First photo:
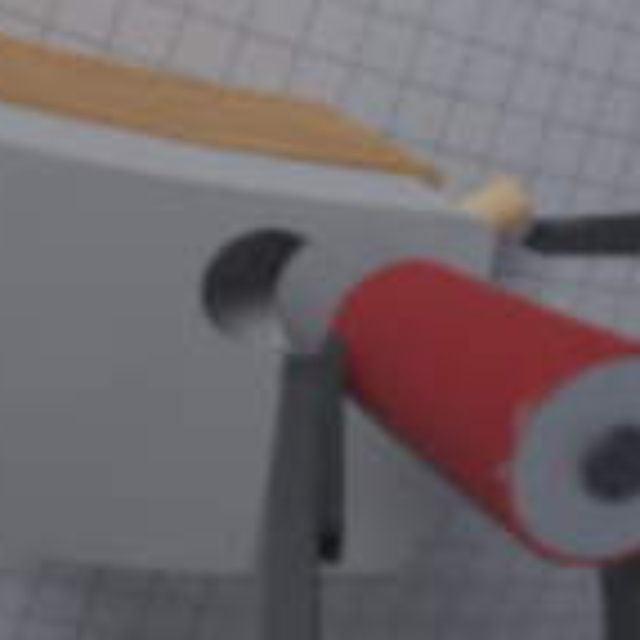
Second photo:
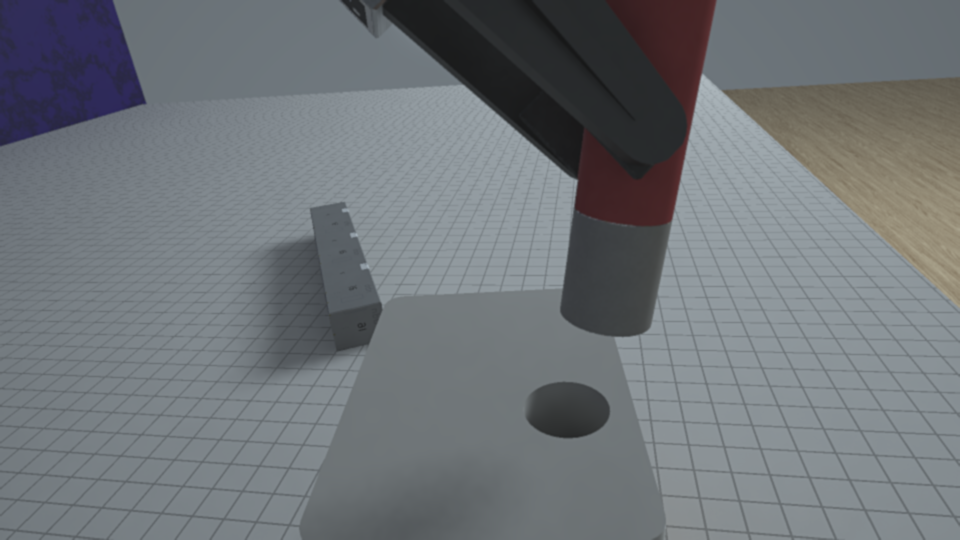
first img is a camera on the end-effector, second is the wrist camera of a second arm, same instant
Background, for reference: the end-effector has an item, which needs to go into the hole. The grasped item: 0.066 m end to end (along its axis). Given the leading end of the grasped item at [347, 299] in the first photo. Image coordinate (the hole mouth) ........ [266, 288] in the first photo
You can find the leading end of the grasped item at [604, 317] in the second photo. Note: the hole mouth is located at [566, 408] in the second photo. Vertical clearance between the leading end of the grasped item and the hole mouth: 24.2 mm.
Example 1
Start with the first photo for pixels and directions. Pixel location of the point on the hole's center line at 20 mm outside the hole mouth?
[312, 342]
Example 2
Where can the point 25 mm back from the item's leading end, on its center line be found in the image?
[419, 346]
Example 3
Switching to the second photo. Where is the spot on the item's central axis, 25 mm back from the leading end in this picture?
[625, 196]
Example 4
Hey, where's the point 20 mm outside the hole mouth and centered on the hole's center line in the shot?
[564, 332]
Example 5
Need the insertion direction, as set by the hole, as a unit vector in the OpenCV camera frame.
[0.09, 0.90, 0.44]
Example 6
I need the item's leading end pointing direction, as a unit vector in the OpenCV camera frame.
[-0.07, 0.93, 0.36]
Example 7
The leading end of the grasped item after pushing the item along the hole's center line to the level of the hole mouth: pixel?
[603, 411]
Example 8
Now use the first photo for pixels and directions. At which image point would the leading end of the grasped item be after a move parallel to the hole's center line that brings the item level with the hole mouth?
[287, 239]
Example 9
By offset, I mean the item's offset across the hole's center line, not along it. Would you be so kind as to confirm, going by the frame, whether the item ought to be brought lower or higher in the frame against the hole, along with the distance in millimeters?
Lower, 8 mm
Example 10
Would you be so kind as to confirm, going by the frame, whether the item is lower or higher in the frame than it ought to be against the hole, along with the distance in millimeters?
Higher, 8 mm
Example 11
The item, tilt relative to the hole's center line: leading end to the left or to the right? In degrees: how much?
3 degrees right
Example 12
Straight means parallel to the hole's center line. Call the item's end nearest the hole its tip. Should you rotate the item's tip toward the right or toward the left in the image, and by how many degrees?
Toward the left, 3°
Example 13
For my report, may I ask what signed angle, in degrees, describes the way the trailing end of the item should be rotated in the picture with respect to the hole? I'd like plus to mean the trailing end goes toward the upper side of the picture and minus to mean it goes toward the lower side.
-10°
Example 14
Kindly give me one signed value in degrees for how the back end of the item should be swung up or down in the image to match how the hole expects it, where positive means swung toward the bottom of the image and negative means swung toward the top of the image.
+10°
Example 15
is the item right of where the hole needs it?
yes
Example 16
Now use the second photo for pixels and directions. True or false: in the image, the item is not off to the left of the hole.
True
